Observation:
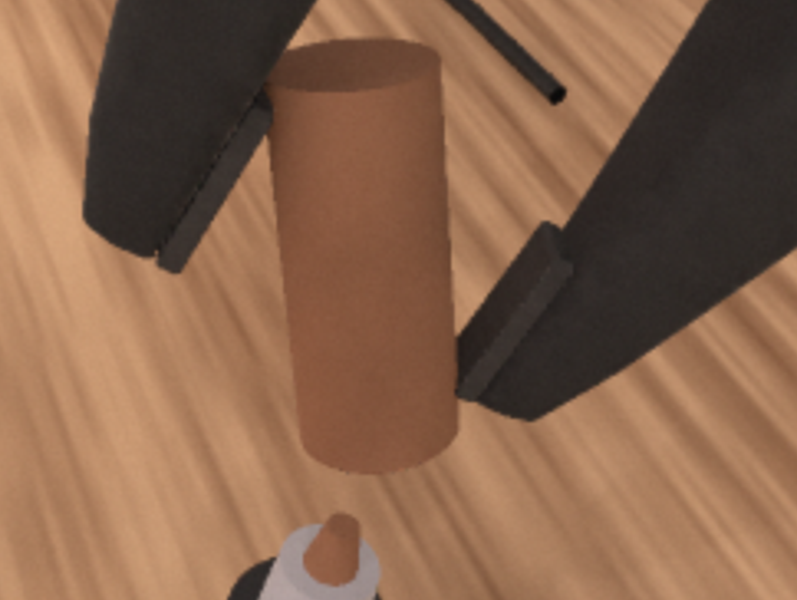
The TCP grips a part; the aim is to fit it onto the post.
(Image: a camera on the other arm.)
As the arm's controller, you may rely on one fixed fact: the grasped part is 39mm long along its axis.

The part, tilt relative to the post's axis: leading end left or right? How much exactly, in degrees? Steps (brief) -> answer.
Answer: Leading end at (380, 428)
30 mm back along its center line: (358, 151)
If it were straight, that would be at (469, 180)
The difference has a component of 115.4 px left
At about 10.94 px/mm, that's 115.4 / 10.94 = 10.5 mm
Its rear end leans asin(10.5 / 30) = 20° that way, so its leading end points right
Final answer: Right, 20°
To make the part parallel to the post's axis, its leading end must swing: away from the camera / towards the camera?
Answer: Away
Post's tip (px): (344, 526)
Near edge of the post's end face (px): (339, 538)
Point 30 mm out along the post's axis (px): (424, 301)
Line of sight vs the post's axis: 46°
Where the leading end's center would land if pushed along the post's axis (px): (345, 526)
